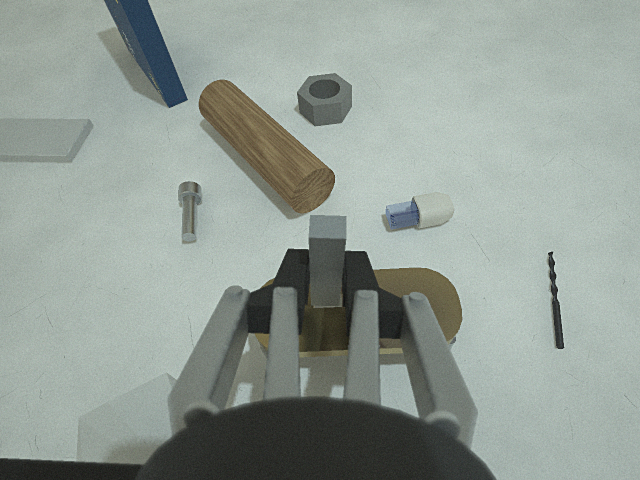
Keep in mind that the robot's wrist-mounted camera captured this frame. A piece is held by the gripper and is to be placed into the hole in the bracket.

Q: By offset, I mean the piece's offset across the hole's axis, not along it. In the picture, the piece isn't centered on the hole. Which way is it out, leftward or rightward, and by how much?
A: Leftward, 1 mm
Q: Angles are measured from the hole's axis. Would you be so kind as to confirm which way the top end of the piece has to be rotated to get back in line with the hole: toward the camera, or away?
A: Away
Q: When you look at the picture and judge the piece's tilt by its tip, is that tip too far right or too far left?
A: The tip is too far left.
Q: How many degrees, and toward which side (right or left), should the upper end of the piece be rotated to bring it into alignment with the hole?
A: 4° to the left
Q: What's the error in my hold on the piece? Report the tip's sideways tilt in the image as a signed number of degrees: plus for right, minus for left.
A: -4°
